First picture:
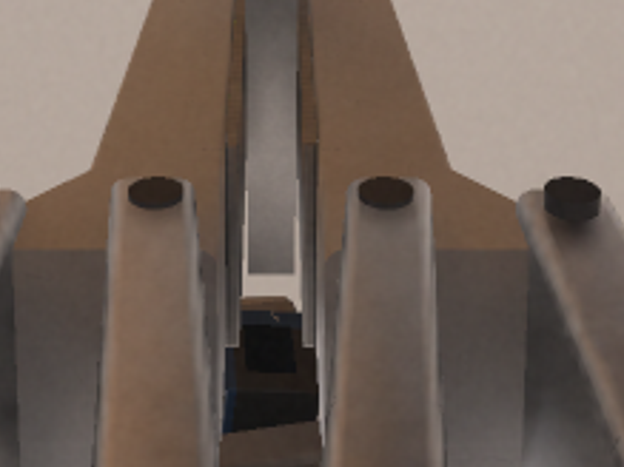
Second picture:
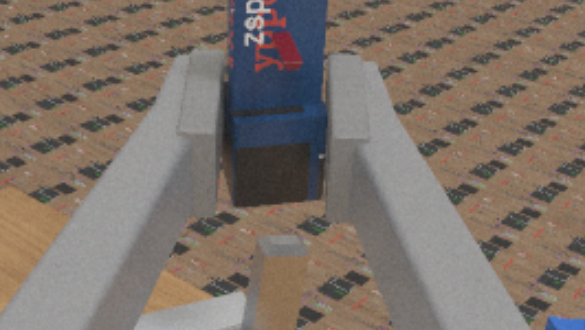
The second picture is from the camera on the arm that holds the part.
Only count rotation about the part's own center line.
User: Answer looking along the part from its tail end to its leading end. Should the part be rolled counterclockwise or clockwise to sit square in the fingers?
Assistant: Clockwise
